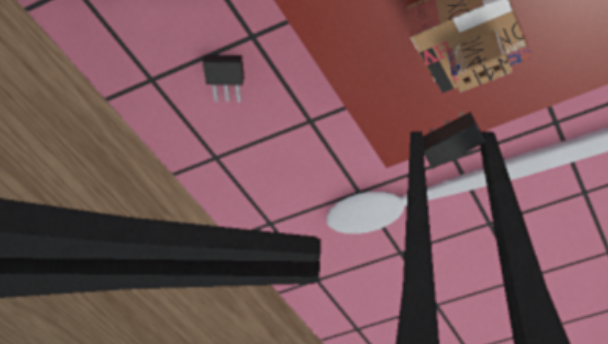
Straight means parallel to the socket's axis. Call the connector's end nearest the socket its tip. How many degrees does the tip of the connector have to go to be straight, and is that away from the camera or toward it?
22°, toward the camera
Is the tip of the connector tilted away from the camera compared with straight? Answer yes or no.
yes
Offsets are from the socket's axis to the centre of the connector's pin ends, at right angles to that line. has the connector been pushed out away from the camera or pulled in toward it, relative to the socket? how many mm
pushed out away from the camera, 3.0 mm
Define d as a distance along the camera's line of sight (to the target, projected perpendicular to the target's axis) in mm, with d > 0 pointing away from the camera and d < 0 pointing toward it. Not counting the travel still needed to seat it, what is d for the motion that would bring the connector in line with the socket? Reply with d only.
-3.0
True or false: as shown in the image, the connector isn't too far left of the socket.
False
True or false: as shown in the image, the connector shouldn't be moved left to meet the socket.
True
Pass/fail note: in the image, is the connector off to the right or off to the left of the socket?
Off to the left
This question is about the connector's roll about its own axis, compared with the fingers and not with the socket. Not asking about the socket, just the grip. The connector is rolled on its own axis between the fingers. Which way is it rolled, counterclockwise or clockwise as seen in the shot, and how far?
Counterclockwise, 29°
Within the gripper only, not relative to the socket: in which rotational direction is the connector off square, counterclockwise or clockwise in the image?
Counterclockwise
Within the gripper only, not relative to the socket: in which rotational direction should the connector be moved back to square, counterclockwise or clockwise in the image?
Clockwise
